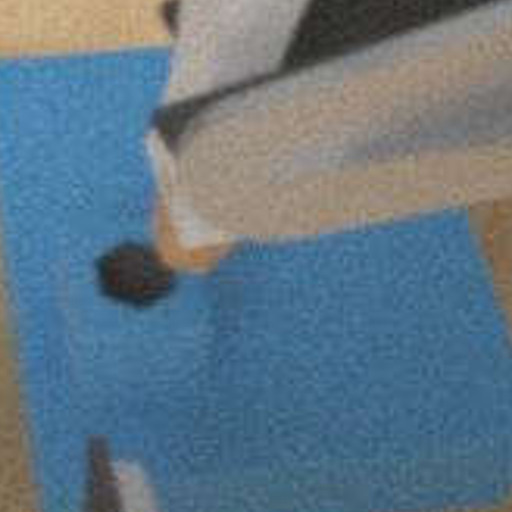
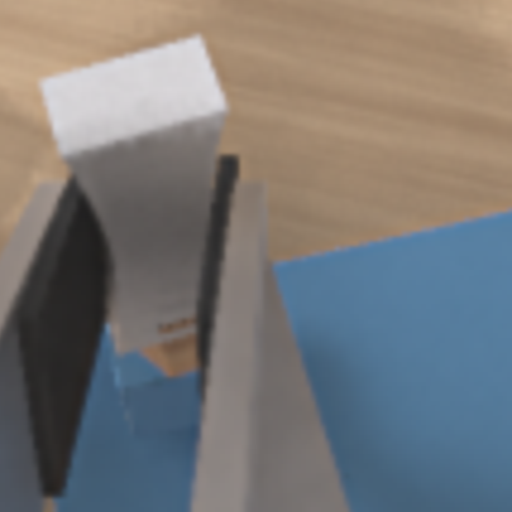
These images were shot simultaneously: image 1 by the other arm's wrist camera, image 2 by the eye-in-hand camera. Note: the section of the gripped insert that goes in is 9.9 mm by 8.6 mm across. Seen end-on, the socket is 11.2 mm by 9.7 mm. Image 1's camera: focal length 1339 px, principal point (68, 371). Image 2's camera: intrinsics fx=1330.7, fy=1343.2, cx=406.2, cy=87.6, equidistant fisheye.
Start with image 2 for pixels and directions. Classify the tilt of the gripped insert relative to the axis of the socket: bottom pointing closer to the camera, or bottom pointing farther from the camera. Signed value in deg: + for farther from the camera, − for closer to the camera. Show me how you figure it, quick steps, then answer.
If it were straight, the gripped insert would be seen about 28° from end-on
It's seen about 28° from end-on
Its top leans 28 - 28 = 0°
Answer: 0
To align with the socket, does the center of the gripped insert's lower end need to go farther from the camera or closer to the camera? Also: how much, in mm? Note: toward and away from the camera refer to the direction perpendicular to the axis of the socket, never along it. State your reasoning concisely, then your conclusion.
Image 2: bottom at (181, 344), socket at (175, 318)
Image 1: bottom at (190, 245), socket at (135, 274)
Let g be the gap along the axis, d the offset away from image 2's camera, and s the offset to the right in image 2
s ≈ 0.1 mm
In image 2 it looks -3.2 mm out along the axis: 0.48 g + 0.88 d = -3.2
In image 1 it looks 4.2 mm out along the axis: 0.59 g - 0.2 d + 0.78 s = 4.2
Solving: g = 4.9 mm, d = -6.3 mm
Answer: 6.3 mm farther
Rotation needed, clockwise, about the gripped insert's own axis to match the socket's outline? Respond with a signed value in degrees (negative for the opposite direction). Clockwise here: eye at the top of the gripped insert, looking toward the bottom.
5
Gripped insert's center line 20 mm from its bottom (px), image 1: (211, 131)
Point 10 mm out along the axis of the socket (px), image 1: (142, 223)
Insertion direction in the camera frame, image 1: [-0.03, 0.53, 0.85]
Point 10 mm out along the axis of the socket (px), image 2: (166, 278)
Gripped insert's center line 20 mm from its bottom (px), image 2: (163, 259)
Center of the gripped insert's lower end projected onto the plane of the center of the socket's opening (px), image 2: (184, 362)
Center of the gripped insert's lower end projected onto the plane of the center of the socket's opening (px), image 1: (186, 269)
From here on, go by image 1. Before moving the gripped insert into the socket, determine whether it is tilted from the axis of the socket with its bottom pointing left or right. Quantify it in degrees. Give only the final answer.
0 degrees
